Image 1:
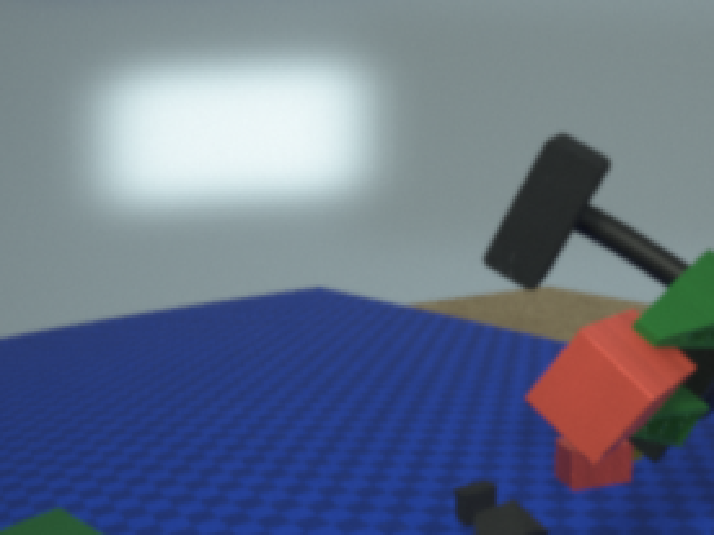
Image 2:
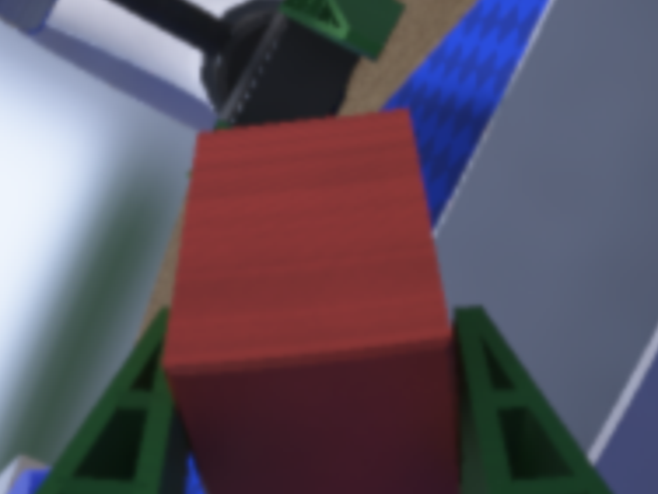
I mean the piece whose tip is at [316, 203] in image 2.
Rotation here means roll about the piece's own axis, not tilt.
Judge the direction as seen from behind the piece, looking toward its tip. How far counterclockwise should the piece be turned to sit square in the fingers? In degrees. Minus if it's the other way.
-7
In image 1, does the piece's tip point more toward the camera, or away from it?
toward
